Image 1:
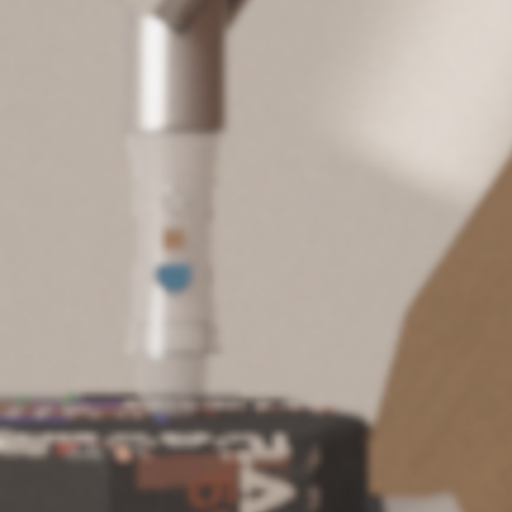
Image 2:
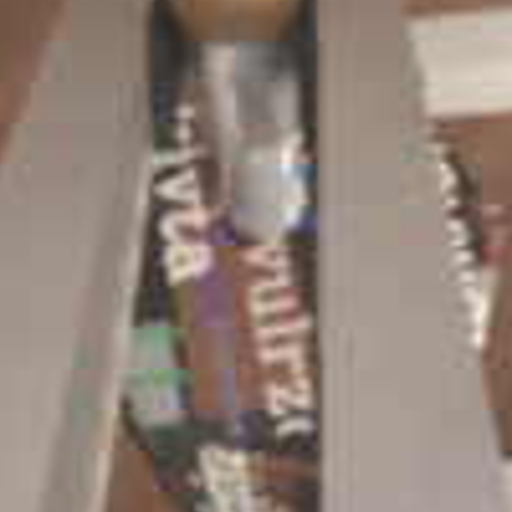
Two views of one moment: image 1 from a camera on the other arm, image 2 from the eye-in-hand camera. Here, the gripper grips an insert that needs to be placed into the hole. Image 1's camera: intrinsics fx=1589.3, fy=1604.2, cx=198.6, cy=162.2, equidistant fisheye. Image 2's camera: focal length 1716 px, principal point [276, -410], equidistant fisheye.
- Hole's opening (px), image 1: [180, 412]
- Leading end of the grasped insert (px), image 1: [173, 411]
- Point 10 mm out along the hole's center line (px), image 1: [180, 308]
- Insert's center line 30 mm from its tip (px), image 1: [174, 96]
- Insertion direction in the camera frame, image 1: [0.00, 1.00, -0.04]
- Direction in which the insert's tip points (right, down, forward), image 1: [0.00, 1.00, -0.05]
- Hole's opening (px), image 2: [253, 214]
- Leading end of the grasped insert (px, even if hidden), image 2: [264, 217]
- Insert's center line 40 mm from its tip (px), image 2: [241, 42]
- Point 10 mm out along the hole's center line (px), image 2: [248, 177]
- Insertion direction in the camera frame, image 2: [0.03, 0.68, 0.73]
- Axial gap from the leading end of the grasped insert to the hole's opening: 0.2 mm
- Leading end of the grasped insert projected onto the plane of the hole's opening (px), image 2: [264, 218]
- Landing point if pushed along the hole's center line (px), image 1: [173, 413]

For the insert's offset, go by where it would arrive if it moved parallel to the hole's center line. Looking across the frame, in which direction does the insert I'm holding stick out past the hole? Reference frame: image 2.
To the right.

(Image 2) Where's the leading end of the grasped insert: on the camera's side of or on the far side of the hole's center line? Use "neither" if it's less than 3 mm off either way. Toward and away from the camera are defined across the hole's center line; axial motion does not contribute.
neither

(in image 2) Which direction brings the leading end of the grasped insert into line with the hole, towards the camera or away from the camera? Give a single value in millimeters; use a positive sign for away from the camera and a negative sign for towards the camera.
0.6
